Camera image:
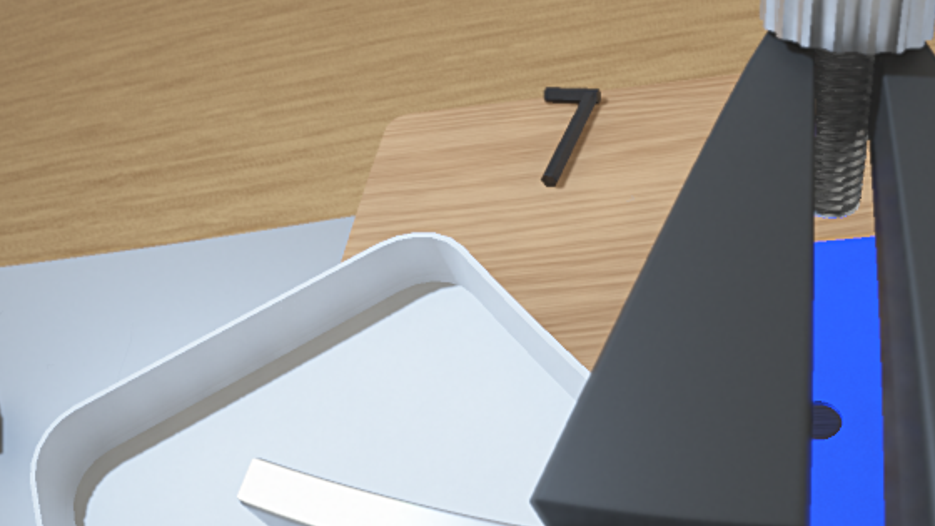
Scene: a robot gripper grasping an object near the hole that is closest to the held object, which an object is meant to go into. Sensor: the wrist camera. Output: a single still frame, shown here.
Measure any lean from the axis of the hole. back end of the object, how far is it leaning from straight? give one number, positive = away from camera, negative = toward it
+8°
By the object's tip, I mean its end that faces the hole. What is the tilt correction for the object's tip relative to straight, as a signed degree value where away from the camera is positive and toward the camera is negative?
+8°
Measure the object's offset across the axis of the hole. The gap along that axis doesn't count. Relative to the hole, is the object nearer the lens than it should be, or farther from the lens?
Nearer
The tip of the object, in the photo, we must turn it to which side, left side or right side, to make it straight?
right
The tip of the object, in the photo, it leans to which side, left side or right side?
left
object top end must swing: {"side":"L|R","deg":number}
{"side":"L","deg":3}
